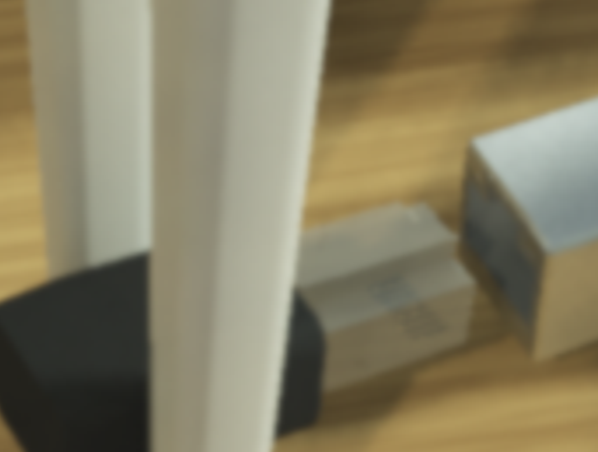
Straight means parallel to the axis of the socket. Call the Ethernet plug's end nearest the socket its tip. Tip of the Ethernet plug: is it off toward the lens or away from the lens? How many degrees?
Away from the lens, 9°
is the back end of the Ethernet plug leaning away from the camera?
no
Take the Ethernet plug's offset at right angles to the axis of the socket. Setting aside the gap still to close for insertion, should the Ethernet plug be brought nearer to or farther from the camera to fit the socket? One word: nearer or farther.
farther
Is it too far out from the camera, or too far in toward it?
Too far in toward the camera, 2 mm.
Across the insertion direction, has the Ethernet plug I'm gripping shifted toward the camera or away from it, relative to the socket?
It has shifted toward the camera.
